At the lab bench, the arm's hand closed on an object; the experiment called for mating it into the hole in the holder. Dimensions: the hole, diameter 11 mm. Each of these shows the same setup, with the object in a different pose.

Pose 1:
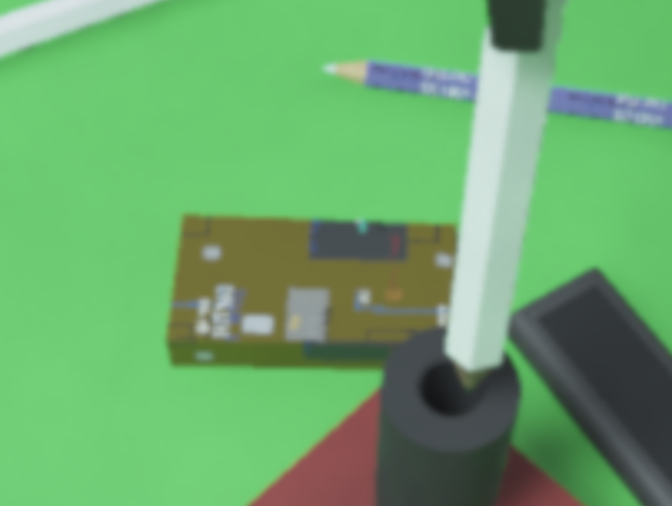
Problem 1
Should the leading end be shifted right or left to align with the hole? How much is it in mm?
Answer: 3.1 mm left
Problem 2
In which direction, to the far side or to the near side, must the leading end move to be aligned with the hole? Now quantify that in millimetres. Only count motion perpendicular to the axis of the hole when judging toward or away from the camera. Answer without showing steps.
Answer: 1.9 mm to the far side
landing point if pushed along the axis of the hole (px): [467, 398]
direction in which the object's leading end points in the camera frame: [-0.13, 0.63, 0.77]
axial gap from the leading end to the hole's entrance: 2.9 mm

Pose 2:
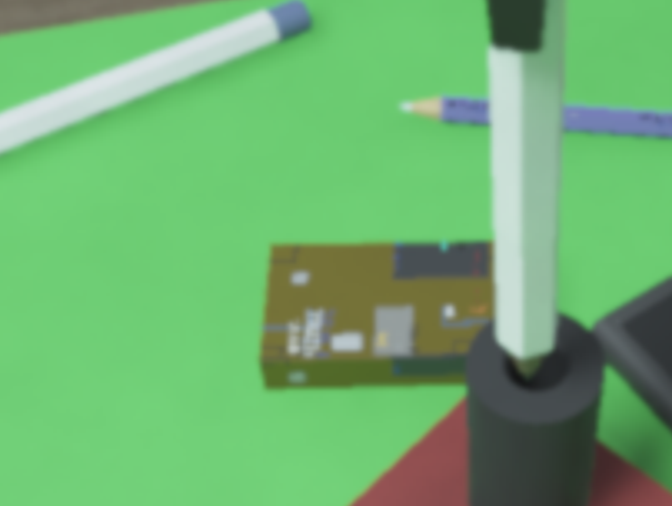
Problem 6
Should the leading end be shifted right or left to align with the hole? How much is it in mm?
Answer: 1.4 mm right
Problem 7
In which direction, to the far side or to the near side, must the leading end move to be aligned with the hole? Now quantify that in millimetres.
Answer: 3.9 mm to the far side
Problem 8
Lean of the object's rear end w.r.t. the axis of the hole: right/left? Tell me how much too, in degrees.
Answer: 2 deg left
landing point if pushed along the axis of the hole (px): [527, 381]
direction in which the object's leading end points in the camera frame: [-0.01, 0.61, 0.79]
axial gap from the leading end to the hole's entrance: 1.3 mm

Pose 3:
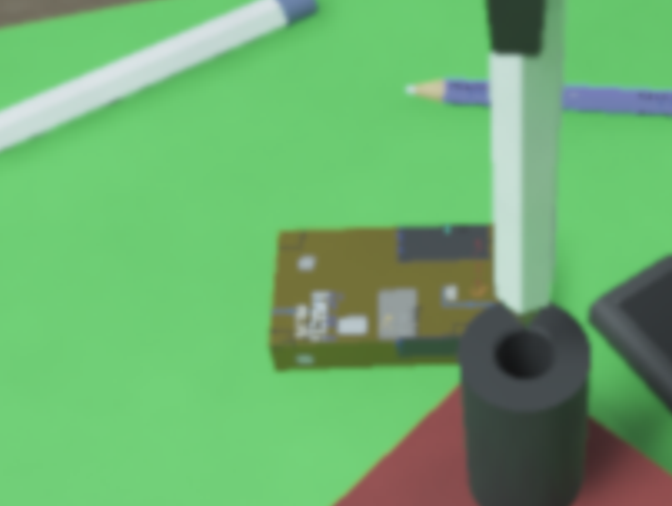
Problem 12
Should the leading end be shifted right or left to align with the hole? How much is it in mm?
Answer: 0.0 mm
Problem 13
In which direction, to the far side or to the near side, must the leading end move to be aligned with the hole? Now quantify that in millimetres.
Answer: 0.0 mm
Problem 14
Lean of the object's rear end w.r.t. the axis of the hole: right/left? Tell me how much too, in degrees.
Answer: 0 deg
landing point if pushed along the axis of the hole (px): [525, 352]
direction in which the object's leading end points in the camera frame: [-0.02, 0.52, 0.85]
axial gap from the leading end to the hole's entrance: 9.0 mm

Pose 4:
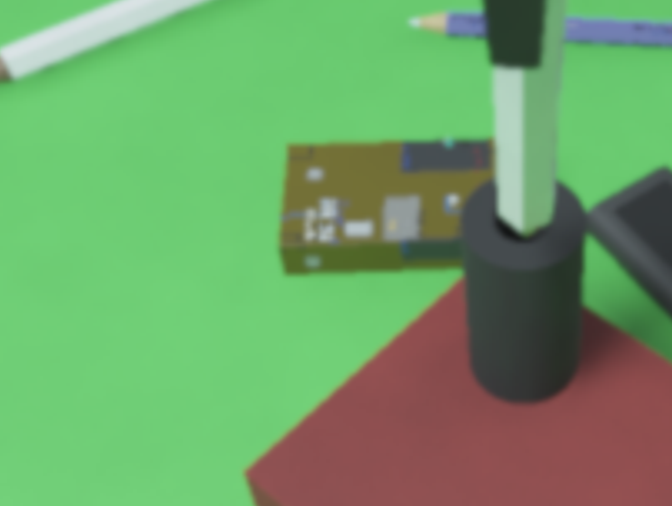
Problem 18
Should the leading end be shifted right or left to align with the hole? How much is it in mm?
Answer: 0.6 mm left
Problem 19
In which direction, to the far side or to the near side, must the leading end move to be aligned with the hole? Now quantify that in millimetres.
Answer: 9.7 mm to the far side
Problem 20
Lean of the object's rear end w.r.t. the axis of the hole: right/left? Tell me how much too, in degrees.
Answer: 0 deg
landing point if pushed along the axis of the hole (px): [526, 257]
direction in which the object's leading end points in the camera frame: [-0.02, 0.35, 0.94]
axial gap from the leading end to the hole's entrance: 7.5 mm

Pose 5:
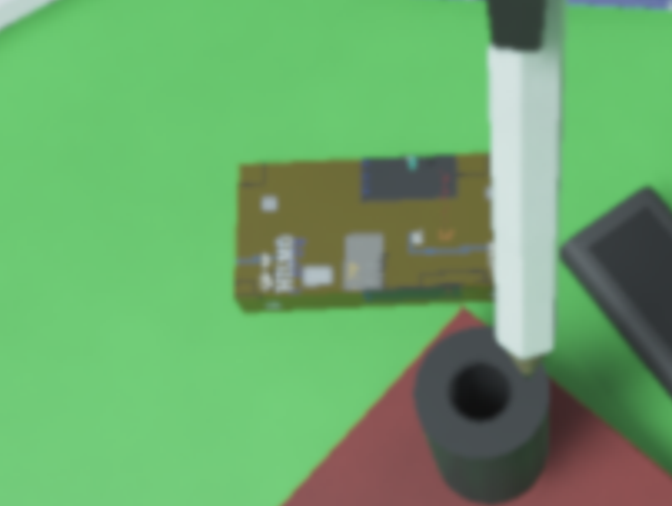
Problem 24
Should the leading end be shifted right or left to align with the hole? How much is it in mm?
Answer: 8.8 mm left
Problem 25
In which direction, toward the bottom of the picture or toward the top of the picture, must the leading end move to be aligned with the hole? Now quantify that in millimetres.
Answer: 0.6 mm up
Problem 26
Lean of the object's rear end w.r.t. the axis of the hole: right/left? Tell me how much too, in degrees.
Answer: 1 deg right
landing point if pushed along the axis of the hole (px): [528, 393]
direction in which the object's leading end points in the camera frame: [-0.01, 0.61, 0.79]
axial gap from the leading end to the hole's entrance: 11.6 mm

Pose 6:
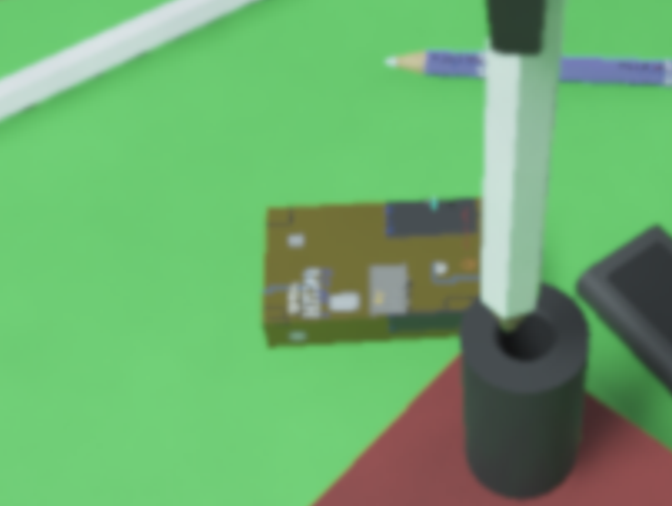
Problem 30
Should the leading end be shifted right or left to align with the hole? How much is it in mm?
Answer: 3.2 mm right
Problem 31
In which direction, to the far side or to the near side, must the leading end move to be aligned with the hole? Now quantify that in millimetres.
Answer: 6.3 mm to the far side
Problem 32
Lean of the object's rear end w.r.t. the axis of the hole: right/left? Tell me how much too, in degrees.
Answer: 1 deg right
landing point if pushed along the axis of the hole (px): [508, 362]
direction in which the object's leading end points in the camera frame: [-0.05, 0.53, 0.84]
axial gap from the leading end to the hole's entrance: 11.6 mm
